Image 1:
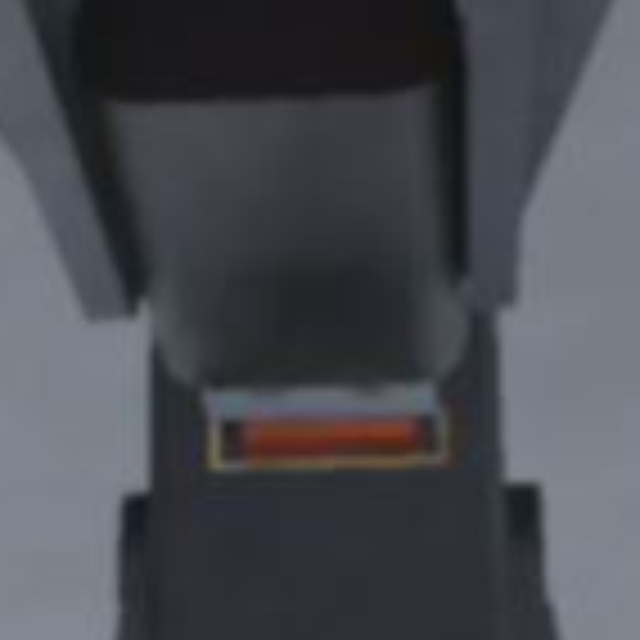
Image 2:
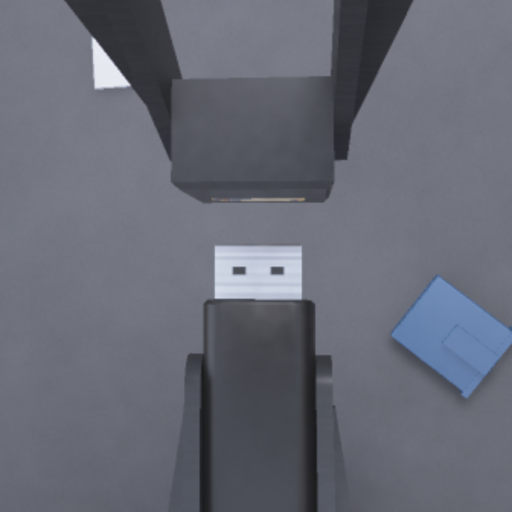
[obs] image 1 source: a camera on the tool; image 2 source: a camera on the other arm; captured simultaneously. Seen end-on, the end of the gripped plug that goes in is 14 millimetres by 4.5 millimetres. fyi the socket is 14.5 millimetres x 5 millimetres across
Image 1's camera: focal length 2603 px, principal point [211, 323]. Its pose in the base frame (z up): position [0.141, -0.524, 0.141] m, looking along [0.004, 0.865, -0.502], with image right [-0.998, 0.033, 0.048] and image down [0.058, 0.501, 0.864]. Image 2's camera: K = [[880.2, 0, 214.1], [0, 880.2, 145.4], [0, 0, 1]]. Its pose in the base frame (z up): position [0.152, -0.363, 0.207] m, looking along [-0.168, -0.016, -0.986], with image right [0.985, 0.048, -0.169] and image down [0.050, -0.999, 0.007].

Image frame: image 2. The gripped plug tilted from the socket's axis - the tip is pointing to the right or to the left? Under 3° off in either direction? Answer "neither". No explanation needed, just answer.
neither
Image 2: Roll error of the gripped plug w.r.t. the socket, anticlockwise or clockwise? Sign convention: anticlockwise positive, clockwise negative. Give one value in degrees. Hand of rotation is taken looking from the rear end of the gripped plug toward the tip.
0
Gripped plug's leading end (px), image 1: [321, 384]
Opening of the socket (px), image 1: [327, 424]
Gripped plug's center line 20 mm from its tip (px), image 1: [301, 256]
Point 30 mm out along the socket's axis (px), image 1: [298, 237]
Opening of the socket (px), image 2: [258, 199]
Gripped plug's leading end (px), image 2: [258, 244]
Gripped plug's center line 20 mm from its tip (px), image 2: [259, 368]
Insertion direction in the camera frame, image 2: [0.00, -0.99, 0.13]
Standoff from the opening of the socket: 7.4 mm
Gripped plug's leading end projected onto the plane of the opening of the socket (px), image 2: [258, 199]
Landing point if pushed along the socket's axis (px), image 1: [327, 424]
